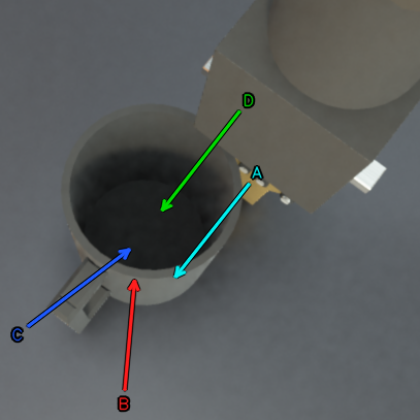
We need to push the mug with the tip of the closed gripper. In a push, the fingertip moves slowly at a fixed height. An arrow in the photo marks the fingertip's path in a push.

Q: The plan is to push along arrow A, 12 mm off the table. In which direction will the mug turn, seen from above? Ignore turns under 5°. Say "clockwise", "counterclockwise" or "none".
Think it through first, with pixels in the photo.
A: The push goes from (248, 184) to (175, 276).
In the photo, it goes mostly down.
The center of mass is at (139, 231). Projected to the push's height, it's at (137, 243).
The push's line passes right of the center of mass.
Pushing down, right of the center of mass, turns it clockwise.
Answer: clockwise
